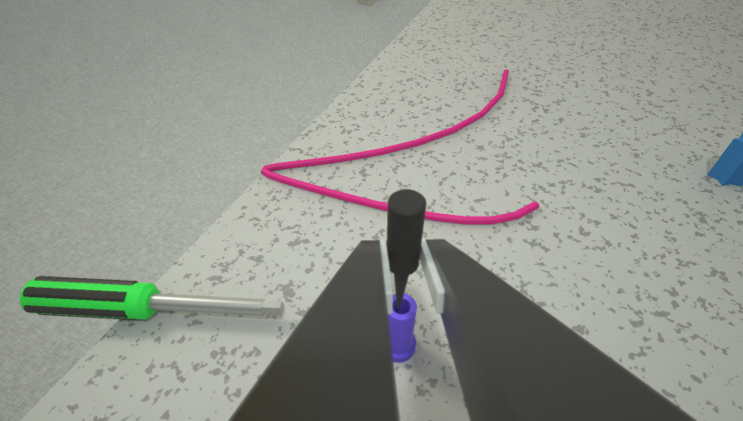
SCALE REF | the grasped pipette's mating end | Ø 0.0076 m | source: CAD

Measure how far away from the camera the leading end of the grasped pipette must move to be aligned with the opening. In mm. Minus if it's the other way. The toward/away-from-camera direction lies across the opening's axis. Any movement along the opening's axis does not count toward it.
+1.2
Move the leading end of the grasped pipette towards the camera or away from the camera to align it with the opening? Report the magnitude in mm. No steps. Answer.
Away, 1.2 mm
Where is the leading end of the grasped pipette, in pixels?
(398, 307)
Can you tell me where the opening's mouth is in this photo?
(401, 306)
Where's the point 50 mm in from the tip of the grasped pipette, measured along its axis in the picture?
(404, 234)
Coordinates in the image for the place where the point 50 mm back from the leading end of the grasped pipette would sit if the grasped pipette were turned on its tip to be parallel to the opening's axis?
(404, 234)
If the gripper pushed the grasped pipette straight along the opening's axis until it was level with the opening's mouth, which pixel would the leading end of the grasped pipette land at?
(398, 308)
